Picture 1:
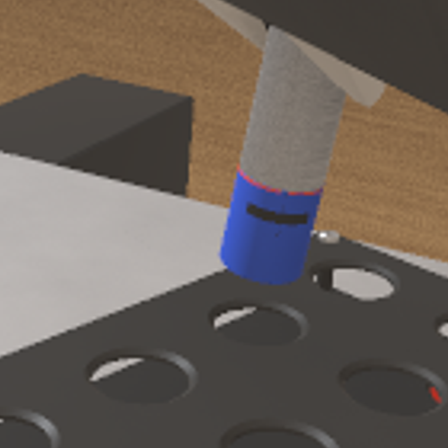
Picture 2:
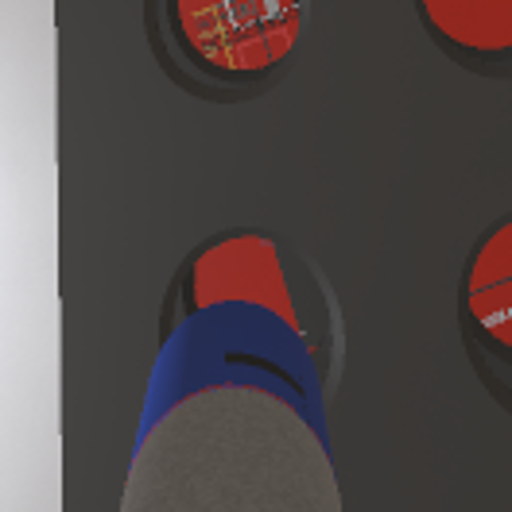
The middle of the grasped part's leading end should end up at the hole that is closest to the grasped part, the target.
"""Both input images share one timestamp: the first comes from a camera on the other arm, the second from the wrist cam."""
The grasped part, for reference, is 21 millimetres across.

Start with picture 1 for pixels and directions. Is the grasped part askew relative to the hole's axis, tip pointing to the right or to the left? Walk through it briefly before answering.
Tip at (260, 263)
50 mm back along its center line: (304, 76)
If it were straight, that would be at (279, 69)
The difference has a component of 25.6 px to the right
At about 4.26 px/mm, that's 25.6 / 4.26 = 6.0 mm
Its rear end leans asin(6.0 / 50) = 7° that way, so its tip points to the left
Answer: left
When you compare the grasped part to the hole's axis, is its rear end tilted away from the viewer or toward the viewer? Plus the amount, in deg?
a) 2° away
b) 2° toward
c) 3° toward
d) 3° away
c
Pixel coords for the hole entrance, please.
(258, 321)
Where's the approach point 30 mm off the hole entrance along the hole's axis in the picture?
(268, 210)
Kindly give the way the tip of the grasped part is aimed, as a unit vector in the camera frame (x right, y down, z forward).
[-0.20, 0.92, 0.33]
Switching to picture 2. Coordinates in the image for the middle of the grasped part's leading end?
(234, 405)
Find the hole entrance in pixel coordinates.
(250, 336)
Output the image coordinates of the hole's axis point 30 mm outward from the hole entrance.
(216, 460)
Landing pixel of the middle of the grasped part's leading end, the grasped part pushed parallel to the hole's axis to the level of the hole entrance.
(250, 345)
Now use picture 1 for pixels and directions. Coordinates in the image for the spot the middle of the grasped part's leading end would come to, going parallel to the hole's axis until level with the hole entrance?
(255, 322)
